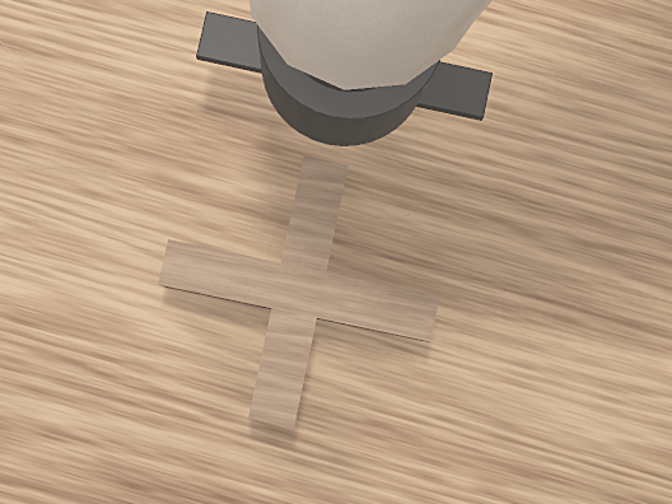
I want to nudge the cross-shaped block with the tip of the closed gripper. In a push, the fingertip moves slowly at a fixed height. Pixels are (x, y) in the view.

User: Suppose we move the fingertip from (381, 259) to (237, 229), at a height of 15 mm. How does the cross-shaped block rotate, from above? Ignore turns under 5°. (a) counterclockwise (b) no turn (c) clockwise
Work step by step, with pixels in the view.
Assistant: In the view, it goes mostly left.
The center of mass is at (298, 291).
The push's line passes above the center of mass.
Pushing left, above the center of mass, turns it counterclockwise.
Answer: a
